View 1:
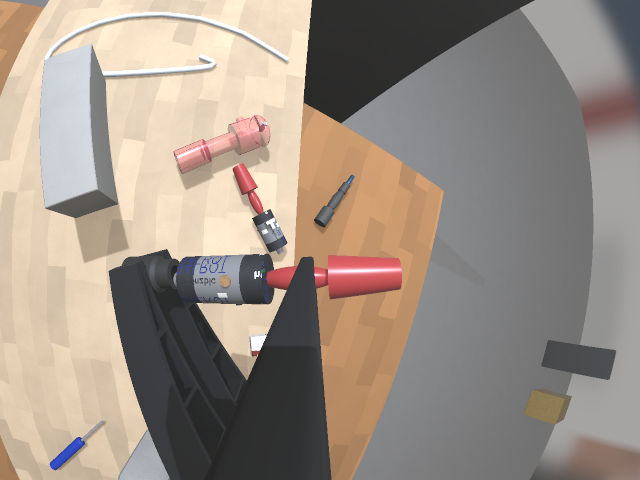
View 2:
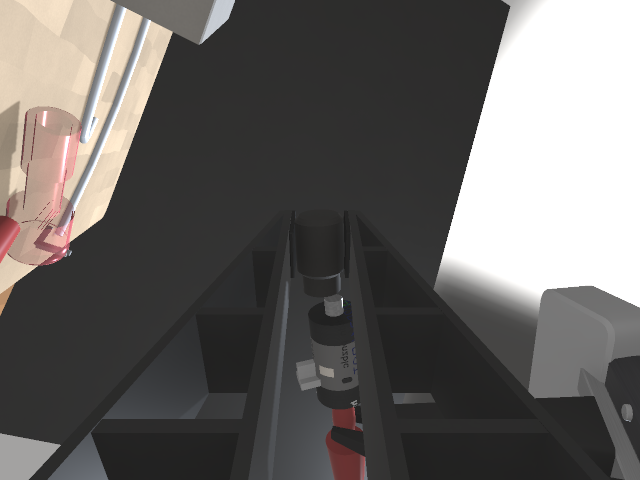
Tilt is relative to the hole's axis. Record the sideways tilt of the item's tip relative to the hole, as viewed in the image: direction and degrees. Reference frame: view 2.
Left, 3°
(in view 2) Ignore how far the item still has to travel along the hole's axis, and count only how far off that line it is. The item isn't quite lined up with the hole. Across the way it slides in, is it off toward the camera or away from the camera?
toward
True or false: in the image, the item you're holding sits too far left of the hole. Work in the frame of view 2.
False
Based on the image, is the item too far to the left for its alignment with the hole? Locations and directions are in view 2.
No
